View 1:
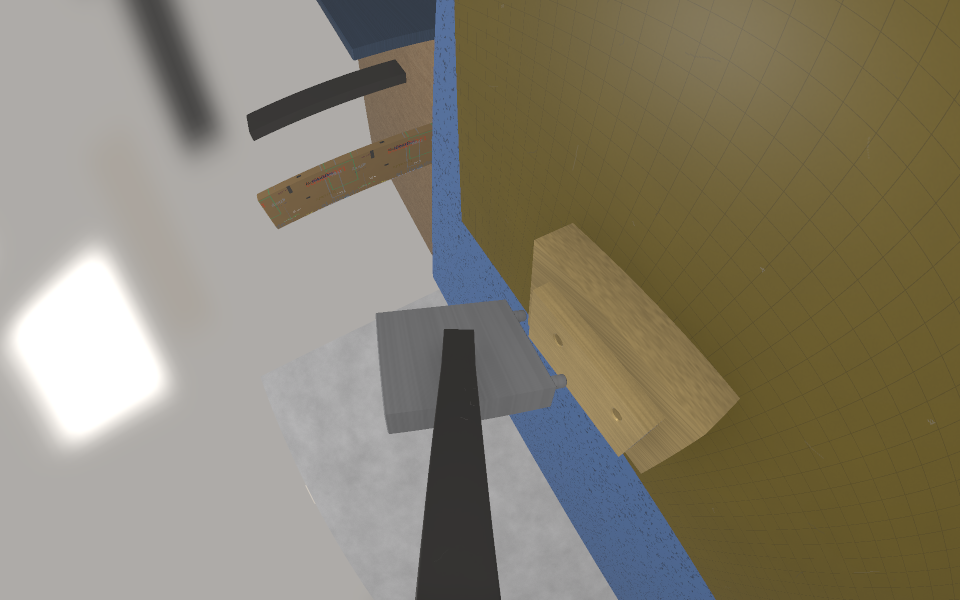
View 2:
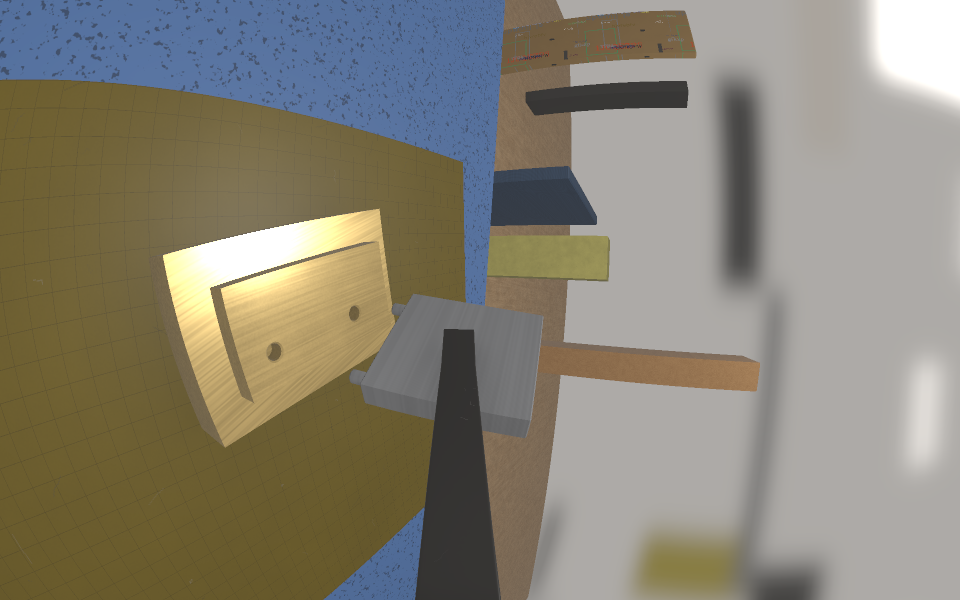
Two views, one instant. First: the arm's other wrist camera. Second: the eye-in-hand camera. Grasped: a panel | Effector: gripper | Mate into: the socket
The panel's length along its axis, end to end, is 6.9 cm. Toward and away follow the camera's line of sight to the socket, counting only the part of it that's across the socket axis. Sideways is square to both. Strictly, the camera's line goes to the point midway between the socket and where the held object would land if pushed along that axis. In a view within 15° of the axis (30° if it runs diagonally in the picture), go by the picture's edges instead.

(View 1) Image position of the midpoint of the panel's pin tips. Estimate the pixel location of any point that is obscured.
(542, 344)
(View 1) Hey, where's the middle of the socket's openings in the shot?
(586, 376)
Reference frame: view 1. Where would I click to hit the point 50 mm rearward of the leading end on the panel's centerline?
(426, 361)
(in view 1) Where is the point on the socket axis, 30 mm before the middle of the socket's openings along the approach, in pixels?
(530, 411)
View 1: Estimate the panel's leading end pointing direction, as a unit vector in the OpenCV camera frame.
[0.96, -0.10, 0.25]
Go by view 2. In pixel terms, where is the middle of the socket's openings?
(318, 331)
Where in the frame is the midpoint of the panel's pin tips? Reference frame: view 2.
(374, 339)
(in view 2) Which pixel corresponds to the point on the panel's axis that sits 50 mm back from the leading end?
(490, 362)
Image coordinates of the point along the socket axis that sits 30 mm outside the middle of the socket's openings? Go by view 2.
(372, 340)
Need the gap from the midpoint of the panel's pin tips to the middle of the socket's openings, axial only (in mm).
11 mm
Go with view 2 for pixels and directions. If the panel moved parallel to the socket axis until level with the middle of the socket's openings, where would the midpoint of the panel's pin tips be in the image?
(355, 336)
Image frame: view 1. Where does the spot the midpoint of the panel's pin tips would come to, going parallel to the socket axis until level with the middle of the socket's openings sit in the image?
(563, 333)
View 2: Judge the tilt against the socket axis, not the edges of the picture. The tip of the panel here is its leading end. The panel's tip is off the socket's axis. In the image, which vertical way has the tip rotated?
Up
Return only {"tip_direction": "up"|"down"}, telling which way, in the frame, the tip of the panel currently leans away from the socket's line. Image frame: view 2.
{"tip_direction": "up"}
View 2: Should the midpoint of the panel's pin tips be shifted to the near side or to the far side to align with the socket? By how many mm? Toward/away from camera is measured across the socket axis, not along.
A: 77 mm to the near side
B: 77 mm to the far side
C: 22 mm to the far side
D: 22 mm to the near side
D
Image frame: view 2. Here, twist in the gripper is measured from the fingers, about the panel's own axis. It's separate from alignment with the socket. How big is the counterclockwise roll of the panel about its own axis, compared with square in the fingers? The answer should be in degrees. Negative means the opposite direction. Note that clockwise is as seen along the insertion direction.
+1.2
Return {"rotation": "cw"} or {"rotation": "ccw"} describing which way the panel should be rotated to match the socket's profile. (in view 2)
{"rotation": "cw"}
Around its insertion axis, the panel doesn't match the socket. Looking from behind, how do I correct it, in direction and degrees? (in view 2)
Clockwise by 16.0°
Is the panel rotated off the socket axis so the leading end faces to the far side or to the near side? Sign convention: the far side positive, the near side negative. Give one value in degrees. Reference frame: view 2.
-19.3
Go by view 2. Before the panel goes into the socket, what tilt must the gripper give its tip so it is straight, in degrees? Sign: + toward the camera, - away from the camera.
-19.3°
